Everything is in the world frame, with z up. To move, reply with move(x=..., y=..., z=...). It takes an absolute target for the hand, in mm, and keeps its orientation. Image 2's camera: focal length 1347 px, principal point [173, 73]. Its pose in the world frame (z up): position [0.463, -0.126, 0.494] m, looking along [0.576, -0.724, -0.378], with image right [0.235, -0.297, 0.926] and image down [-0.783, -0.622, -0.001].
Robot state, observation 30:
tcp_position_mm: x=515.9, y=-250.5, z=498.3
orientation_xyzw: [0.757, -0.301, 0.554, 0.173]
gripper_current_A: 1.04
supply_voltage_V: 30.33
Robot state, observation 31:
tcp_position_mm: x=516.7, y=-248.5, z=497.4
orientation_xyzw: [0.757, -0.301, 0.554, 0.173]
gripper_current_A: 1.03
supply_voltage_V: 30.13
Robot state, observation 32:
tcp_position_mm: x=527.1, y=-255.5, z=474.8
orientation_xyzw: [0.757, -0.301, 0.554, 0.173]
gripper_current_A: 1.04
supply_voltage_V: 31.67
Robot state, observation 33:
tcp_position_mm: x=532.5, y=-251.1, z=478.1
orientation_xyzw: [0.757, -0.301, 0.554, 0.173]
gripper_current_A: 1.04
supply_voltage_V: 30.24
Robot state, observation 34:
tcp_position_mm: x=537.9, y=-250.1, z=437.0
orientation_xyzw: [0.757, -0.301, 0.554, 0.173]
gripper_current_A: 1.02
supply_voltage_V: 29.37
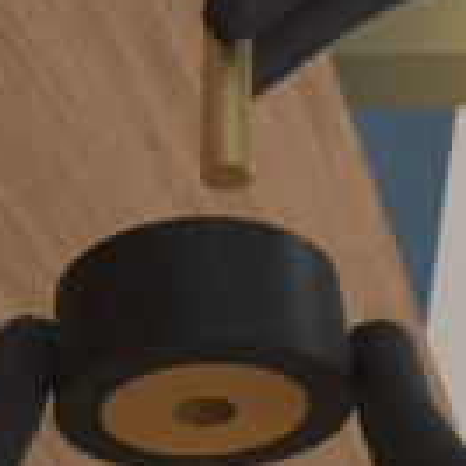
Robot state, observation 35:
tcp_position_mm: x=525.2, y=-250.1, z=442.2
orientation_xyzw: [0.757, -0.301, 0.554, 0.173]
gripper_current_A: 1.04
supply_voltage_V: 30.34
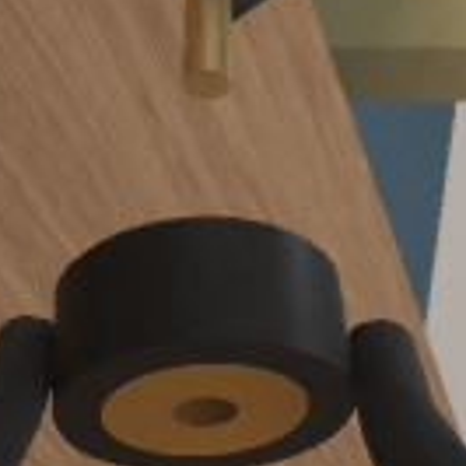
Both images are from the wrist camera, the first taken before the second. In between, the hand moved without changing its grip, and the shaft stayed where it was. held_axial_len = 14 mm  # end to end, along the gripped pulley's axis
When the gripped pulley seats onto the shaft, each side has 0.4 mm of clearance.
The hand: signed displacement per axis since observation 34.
x=-12.7, y=0.0, z=5.2
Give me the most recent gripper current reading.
1.04 A
